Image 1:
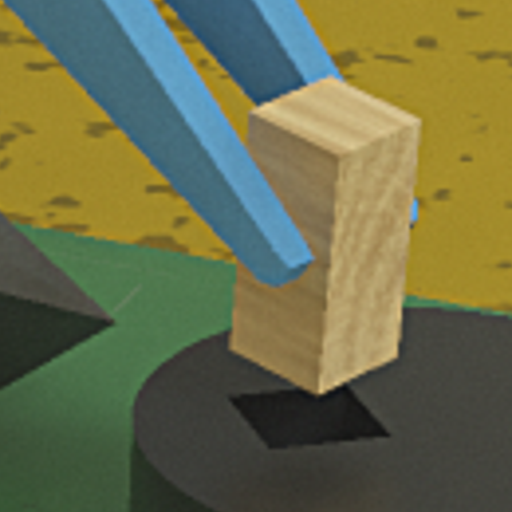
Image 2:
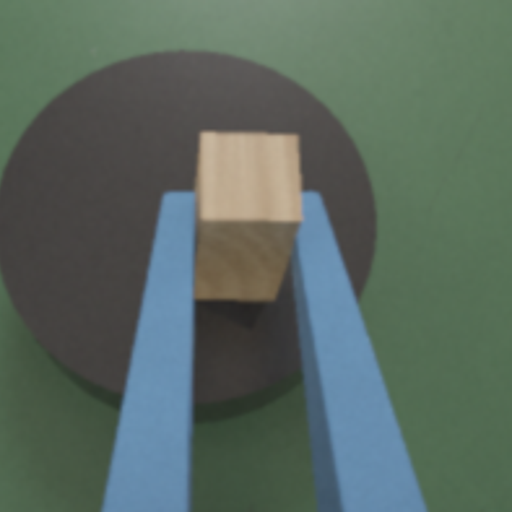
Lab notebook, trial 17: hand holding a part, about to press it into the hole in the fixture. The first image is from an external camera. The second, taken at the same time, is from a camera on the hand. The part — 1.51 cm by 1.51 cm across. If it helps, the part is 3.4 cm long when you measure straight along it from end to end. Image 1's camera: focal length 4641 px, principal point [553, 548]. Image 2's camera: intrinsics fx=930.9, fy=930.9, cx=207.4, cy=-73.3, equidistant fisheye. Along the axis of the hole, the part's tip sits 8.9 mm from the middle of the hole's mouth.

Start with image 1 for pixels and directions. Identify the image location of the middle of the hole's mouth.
[308, 416]

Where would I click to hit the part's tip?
[313, 352]

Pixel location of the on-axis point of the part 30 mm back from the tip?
[332, 144]

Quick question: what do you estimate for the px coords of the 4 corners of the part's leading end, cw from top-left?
[230, 348], [309, 310], [397, 356], [318, 395]

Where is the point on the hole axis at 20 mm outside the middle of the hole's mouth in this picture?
[316, 273]

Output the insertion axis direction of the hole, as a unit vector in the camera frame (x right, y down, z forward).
[-0.07, 0.89, 0.44]

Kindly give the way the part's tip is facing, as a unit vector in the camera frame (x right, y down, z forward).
[-0.11, 0.84, 0.53]

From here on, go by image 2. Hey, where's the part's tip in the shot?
[232, 261]

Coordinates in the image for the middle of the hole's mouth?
[232, 275]

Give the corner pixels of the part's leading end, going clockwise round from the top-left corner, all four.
[191, 224], [271, 226], [274, 299], [190, 298]

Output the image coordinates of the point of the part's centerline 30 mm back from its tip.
[248, 188]

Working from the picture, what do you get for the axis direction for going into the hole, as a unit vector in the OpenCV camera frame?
[0.00, 0.62, 0.78]

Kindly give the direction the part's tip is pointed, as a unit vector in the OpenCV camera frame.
[-0.06, 0.69, 0.72]

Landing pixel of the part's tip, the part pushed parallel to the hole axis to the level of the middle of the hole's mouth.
[230, 275]

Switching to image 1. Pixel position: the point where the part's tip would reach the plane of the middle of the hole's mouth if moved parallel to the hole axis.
[310, 415]

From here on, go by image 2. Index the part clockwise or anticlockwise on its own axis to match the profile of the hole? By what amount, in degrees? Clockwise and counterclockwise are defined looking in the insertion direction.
clockwise, 27.8 degrees

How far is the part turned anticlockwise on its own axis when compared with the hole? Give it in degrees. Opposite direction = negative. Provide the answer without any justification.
27.8

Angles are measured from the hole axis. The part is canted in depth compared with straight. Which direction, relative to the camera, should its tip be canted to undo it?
Away from the camera

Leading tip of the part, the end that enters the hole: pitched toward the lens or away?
Toward the lens

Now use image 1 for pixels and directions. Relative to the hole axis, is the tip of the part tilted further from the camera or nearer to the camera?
further

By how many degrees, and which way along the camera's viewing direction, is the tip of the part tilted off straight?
5.9° away from the camera
